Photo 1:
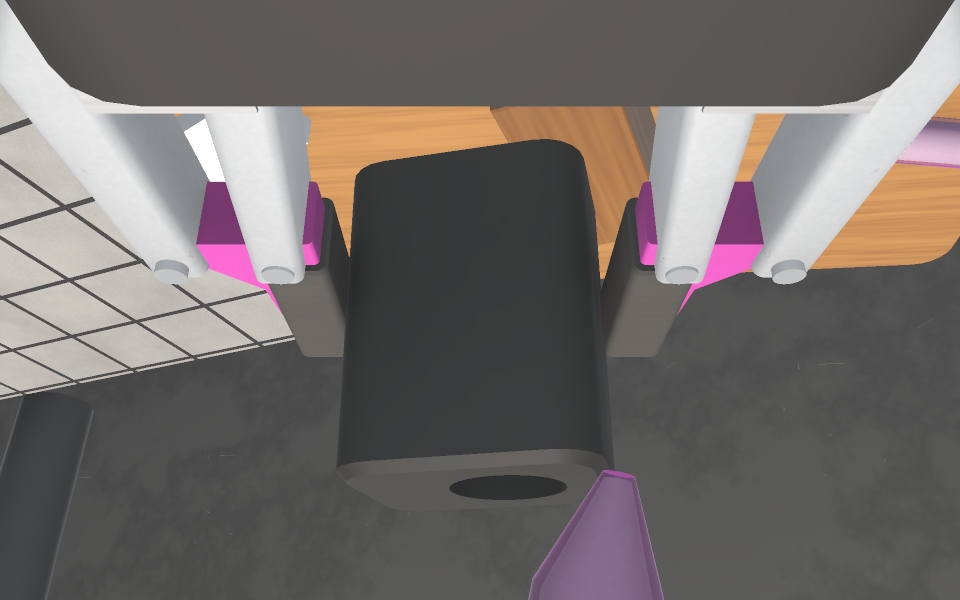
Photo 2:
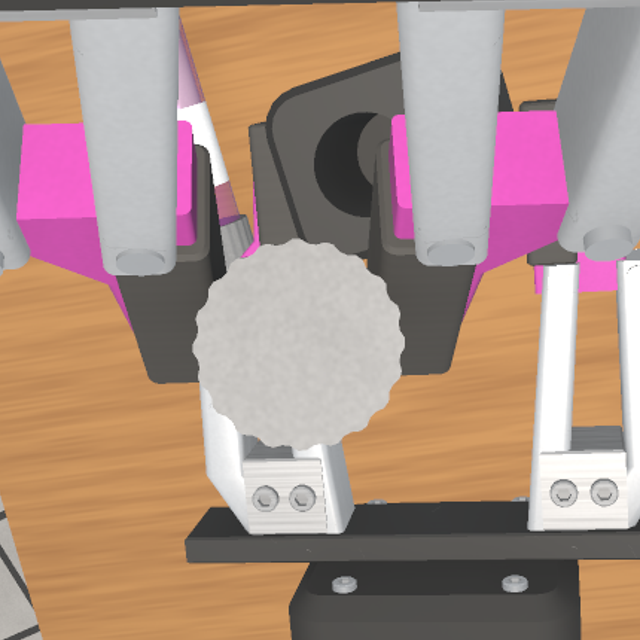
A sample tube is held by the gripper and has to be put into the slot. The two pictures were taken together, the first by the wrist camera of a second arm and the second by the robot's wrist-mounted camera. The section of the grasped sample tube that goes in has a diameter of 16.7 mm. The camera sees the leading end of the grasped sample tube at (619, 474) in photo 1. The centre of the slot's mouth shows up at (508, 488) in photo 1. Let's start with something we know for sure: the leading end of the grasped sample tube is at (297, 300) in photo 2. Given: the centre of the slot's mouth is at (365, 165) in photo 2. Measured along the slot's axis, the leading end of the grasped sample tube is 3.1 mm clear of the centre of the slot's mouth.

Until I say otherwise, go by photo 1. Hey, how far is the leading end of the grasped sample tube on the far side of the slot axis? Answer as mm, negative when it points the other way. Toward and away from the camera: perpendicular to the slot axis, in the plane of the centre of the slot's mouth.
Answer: -21.7
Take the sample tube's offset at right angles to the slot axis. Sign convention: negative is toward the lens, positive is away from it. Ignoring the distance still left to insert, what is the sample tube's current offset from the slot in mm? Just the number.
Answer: -21.7
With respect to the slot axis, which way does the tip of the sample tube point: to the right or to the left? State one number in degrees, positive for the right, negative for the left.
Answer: 14
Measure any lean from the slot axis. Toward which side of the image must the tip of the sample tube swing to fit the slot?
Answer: Left
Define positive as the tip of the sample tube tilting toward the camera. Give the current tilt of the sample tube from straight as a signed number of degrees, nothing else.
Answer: 5
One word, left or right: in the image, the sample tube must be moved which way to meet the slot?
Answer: left
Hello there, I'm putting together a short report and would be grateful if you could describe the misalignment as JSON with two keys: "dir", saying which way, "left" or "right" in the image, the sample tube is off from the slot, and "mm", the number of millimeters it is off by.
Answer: {"dir": "right", "mm": 15.8}
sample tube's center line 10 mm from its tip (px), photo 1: (605, 552)
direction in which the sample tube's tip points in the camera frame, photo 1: [0.22, -0.93, 0.31]
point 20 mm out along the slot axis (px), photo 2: (344, 172)
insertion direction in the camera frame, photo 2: [0.18, -0.19, 0.96]
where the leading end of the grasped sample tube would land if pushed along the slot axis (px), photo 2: (301, 297)
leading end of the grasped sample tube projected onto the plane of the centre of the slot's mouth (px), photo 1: (617, 450)
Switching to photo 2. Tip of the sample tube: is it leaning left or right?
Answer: Left.
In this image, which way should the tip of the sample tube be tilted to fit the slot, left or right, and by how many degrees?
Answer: Right, 13 degrees
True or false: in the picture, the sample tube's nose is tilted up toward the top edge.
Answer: False
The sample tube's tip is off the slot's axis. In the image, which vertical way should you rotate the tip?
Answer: Up
